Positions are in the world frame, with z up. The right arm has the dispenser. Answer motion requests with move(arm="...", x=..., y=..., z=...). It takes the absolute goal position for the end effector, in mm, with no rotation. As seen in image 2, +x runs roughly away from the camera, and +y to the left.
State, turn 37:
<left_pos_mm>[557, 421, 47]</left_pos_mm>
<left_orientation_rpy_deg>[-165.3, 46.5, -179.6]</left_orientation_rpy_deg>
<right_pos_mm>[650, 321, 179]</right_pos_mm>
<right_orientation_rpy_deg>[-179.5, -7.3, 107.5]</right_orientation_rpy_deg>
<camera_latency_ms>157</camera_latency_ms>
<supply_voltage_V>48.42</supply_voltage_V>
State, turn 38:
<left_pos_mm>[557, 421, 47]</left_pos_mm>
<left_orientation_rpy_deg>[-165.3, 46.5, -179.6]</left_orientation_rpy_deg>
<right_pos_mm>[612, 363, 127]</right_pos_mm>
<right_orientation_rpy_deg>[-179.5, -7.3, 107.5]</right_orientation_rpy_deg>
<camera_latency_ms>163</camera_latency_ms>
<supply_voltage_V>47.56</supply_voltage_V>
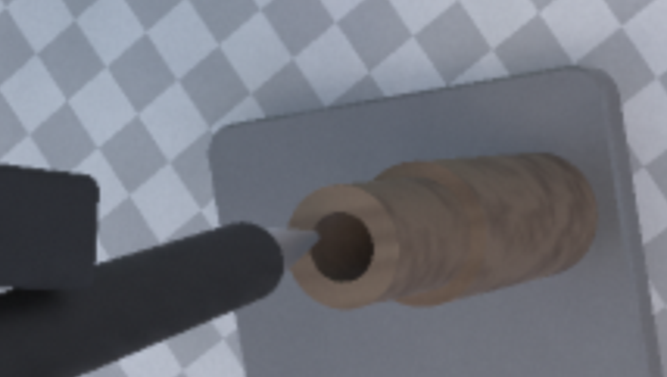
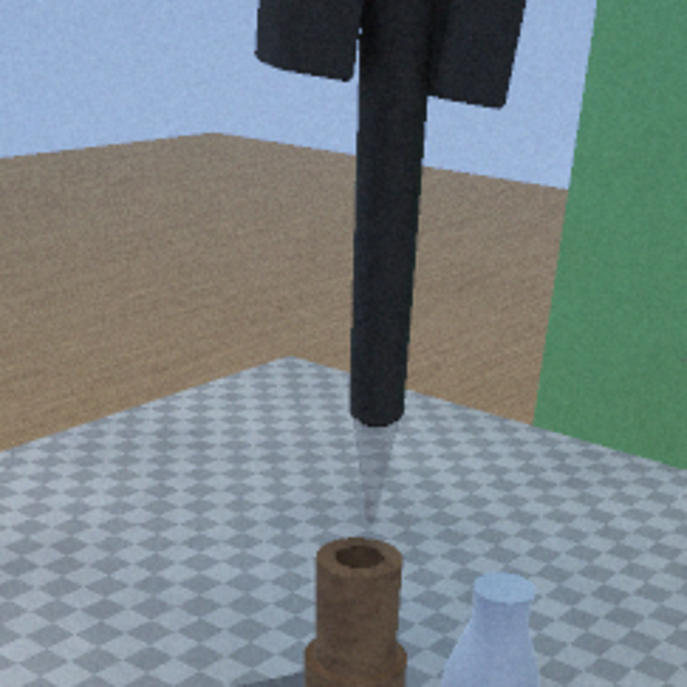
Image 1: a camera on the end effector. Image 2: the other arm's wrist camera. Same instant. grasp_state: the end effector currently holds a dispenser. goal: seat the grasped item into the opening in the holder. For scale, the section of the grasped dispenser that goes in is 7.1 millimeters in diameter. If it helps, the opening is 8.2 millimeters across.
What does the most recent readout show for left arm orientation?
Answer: [-165.3, 46.5, -179.6]
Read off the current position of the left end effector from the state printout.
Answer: [557, 421, 47]
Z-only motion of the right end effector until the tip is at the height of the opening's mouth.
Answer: move(arm="right", x=612, y=363, z=121)
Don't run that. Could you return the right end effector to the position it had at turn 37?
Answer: move(arm="right", x=650, y=321, z=179)
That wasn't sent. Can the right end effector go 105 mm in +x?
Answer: move(arm="right", x=717, y=363, z=127)
